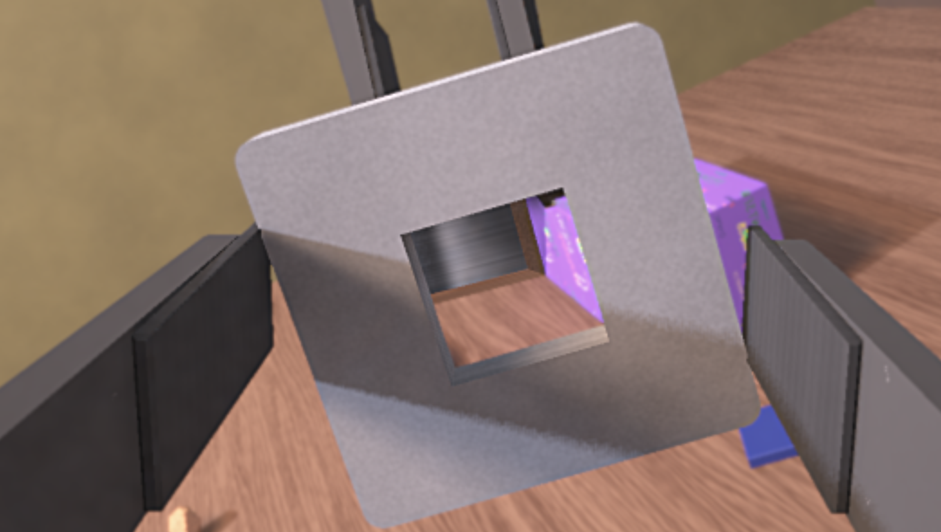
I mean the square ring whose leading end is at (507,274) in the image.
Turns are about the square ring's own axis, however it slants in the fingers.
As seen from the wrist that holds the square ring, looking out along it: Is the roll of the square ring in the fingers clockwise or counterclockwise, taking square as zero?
counterclockwise

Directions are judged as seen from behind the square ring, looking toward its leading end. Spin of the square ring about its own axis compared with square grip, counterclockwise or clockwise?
counterclockwise

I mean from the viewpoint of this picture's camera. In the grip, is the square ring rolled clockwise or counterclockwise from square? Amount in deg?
counterclockwise, 17°

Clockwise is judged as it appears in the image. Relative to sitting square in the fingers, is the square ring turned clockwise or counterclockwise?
counterclockwise
